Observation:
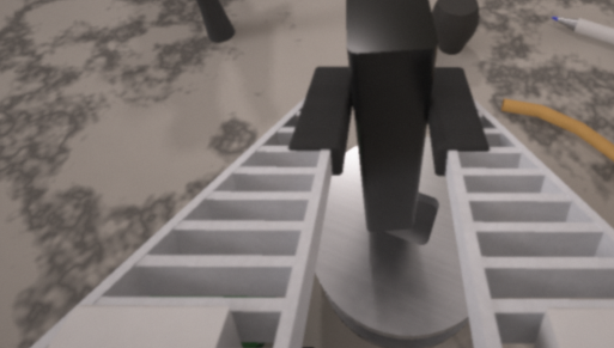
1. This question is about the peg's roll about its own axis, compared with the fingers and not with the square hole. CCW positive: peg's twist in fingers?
+5°
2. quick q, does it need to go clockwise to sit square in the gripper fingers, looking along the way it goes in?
yes
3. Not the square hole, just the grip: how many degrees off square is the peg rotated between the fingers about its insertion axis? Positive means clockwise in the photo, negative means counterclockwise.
-5°
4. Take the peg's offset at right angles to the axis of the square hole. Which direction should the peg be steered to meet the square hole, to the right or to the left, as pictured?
It should be steered to the right.
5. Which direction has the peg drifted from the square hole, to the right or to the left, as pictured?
It has drifted to the left.
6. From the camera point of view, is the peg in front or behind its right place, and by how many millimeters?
In front, 2.0 mm
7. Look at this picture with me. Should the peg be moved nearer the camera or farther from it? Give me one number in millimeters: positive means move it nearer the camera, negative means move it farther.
-2.0 mm
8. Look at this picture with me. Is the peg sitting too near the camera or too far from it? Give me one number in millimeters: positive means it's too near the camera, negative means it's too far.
+2.0 mm
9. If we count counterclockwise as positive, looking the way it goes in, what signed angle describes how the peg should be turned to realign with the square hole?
-25°
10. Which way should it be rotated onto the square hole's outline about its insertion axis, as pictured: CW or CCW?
CW
